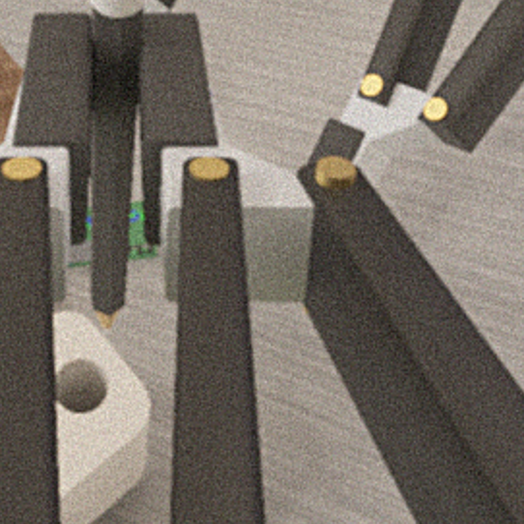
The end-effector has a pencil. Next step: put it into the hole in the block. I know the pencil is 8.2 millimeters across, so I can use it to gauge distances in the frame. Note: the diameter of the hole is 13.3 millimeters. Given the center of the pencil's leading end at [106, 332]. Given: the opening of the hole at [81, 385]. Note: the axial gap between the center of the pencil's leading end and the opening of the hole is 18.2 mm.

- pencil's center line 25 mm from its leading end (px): [108, 282]
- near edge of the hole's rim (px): [82, 414]
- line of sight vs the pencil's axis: 24°
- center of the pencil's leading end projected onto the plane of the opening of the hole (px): [107, 361]
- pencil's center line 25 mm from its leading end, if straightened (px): [105, 287]

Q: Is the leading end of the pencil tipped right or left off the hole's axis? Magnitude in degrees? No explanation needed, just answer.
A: 1° left

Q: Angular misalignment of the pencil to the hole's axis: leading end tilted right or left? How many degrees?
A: 1° left

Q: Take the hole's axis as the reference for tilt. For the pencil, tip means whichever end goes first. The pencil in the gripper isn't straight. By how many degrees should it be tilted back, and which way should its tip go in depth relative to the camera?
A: 2°, tip away from the camera

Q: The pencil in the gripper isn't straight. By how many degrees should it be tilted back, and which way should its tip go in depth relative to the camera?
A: 2°, tip away from the camera

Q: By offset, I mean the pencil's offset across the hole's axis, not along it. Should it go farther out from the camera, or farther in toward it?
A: Farther in toward the camera, 5.5 mm.
